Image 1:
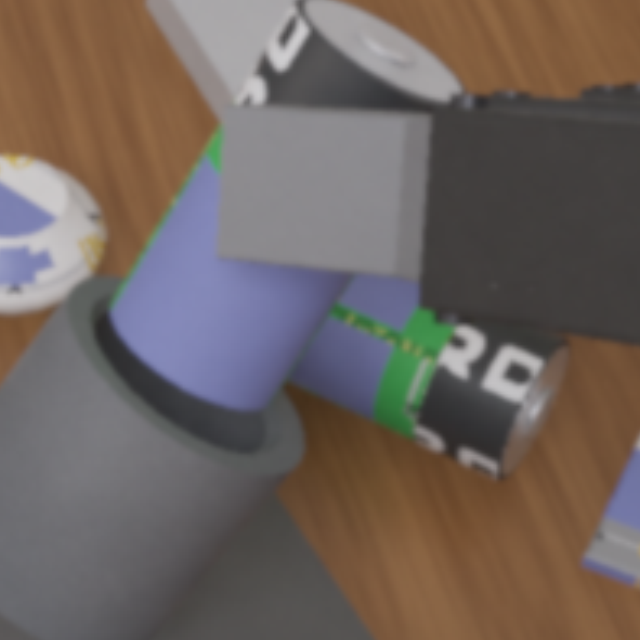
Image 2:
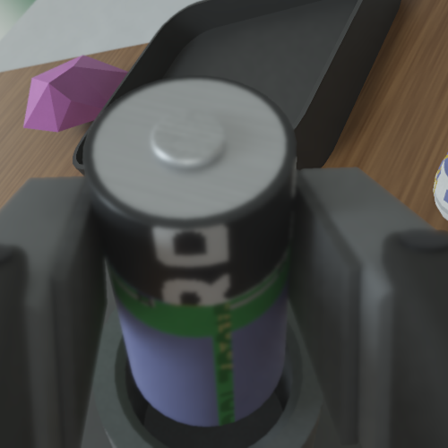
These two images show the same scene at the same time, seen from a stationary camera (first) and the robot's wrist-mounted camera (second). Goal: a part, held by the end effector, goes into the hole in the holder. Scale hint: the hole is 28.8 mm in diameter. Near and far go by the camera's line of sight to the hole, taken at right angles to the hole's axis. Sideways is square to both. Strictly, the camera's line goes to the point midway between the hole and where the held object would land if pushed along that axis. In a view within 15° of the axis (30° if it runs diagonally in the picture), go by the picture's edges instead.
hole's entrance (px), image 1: [187, 372]
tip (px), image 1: [191, 352]
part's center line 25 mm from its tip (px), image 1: [284, 205]
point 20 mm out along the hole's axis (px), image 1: [270, 265]
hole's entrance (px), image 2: [207, 363]
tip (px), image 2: [207, 349]
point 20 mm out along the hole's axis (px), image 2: [202, 309]
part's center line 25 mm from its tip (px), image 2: [199, 262]
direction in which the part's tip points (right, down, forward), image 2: [0.06, 0.74, 0.67]
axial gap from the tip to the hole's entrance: 2.6 mm
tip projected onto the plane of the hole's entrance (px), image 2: [207, 356]
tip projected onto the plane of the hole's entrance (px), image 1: [180, 365]
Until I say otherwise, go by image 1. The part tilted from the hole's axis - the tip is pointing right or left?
right
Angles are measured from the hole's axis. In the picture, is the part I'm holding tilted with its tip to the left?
No
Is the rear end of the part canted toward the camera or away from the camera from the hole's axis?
away
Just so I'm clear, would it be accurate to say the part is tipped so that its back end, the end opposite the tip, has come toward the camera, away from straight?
No
